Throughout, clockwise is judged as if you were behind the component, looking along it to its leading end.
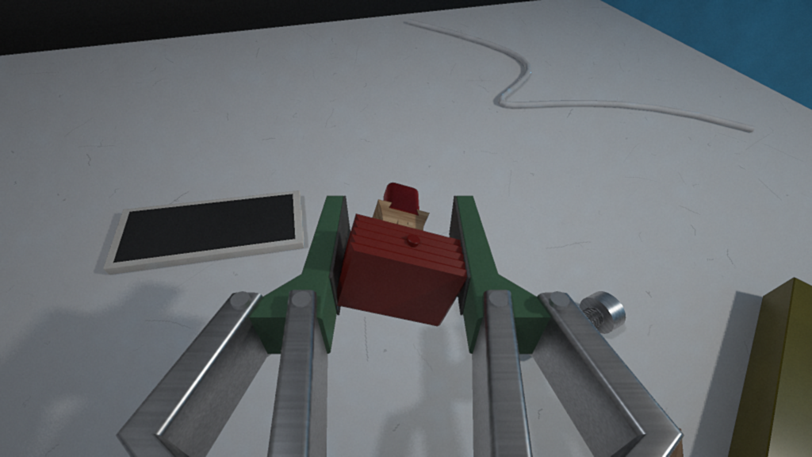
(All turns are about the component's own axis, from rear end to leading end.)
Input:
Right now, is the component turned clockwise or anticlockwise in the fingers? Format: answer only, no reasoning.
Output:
Clockwise
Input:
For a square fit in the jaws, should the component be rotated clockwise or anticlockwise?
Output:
Anticlockwise
